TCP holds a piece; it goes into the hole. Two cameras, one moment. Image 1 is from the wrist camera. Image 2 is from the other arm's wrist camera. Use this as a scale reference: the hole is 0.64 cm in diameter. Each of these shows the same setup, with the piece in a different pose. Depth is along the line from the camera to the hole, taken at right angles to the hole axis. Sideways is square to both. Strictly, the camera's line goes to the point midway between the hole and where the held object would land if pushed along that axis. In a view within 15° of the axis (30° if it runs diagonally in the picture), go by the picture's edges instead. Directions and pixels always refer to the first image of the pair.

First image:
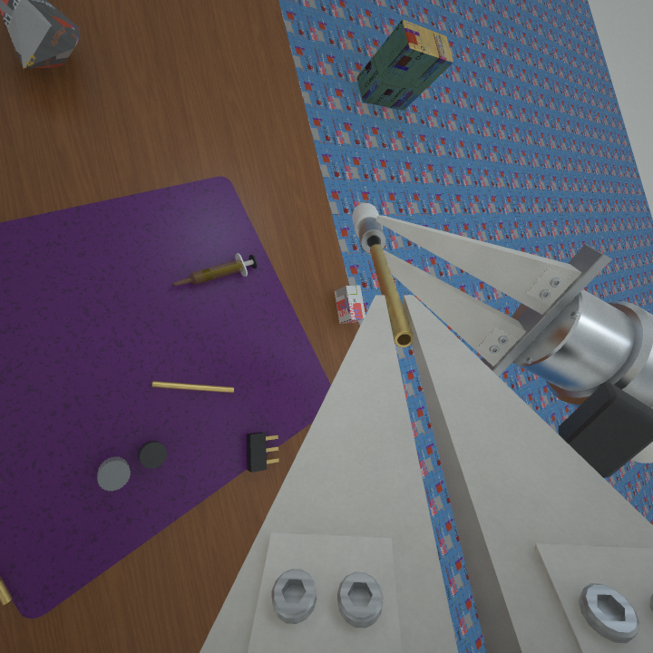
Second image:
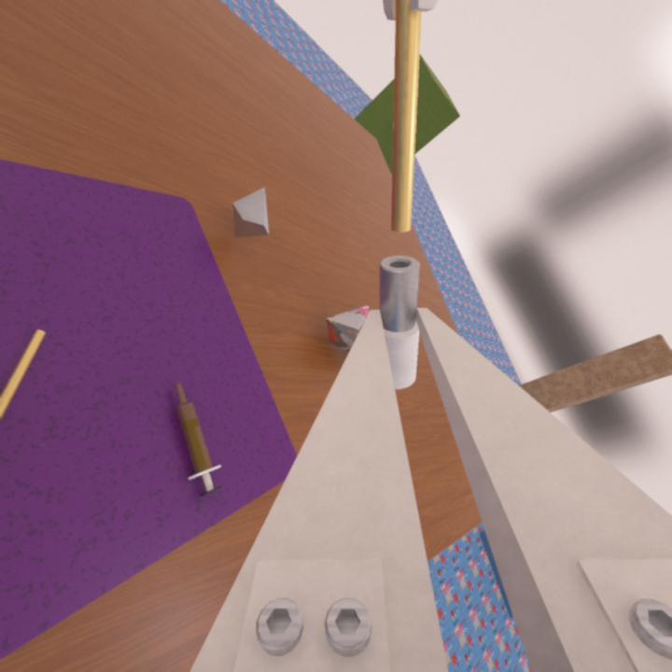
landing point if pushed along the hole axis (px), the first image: [373, 242]
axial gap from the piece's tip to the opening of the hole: 11.6 mm

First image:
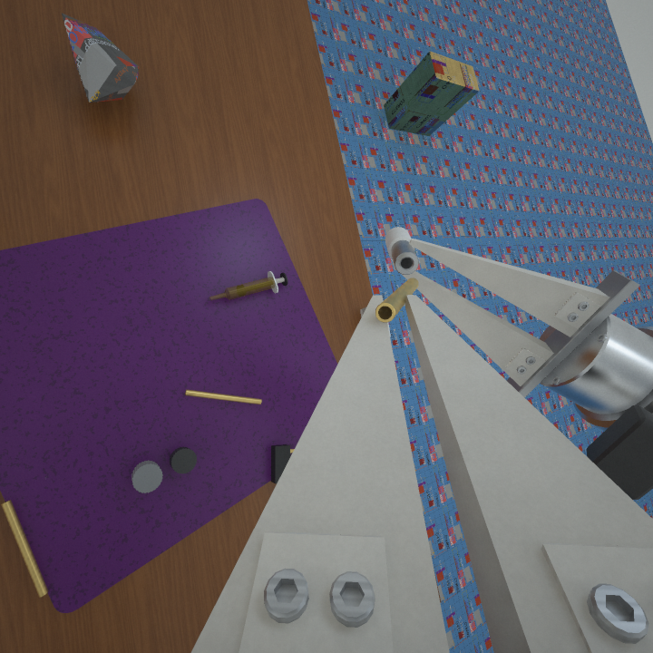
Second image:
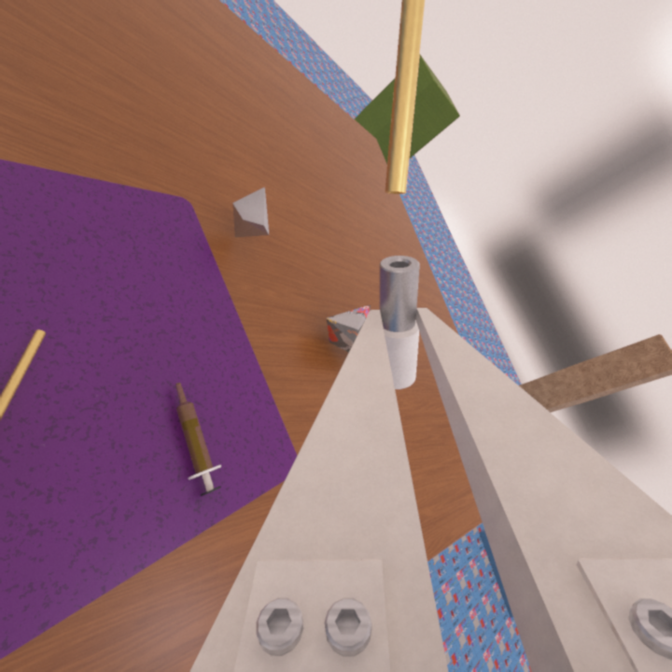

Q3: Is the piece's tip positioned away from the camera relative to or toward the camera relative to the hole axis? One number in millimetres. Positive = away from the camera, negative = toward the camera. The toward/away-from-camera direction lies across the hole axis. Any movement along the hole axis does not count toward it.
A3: 2.3
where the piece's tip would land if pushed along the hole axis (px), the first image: [406, 268]
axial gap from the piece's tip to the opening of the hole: 23.1 mm
